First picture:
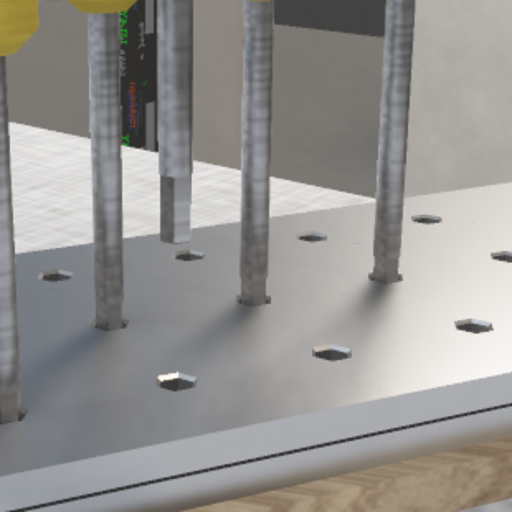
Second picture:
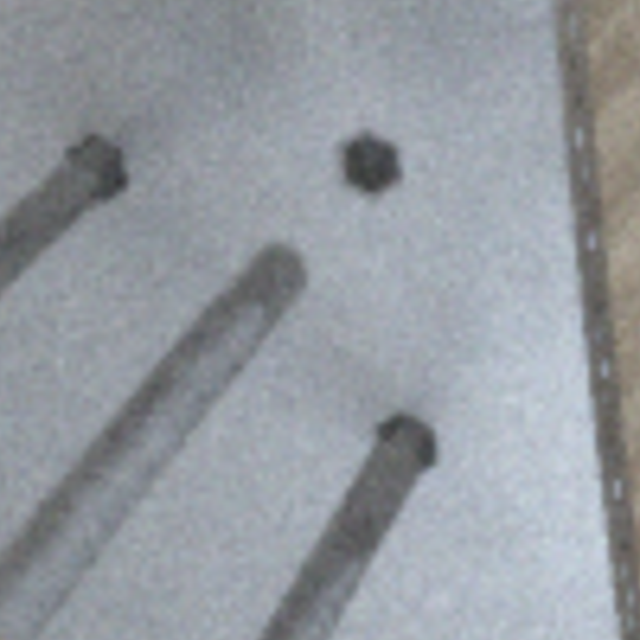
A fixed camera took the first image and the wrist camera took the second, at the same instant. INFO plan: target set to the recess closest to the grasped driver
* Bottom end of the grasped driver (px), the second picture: (281, 267)
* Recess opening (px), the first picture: (176, 381)
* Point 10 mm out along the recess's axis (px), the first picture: (176, 319)
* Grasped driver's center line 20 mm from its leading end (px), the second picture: (188, 381)
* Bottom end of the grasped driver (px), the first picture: (175, 239)

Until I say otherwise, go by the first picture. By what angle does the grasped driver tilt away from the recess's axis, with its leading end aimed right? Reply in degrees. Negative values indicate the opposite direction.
0
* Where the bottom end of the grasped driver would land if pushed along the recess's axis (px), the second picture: (366, 166)

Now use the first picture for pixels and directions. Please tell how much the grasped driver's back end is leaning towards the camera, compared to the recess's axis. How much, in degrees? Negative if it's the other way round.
0
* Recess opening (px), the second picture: (368, 166)

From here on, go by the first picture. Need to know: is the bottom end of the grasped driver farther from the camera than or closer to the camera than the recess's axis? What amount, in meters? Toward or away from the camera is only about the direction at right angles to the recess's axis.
0.0001 m farther
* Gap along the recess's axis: 0.0223 m
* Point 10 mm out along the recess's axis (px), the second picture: (332, 209)

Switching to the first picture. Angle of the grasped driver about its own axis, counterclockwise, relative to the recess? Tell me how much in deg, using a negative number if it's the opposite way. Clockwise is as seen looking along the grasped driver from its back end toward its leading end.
0
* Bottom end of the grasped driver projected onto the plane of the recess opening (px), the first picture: (176, 381)
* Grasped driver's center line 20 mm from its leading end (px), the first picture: (175, 102)
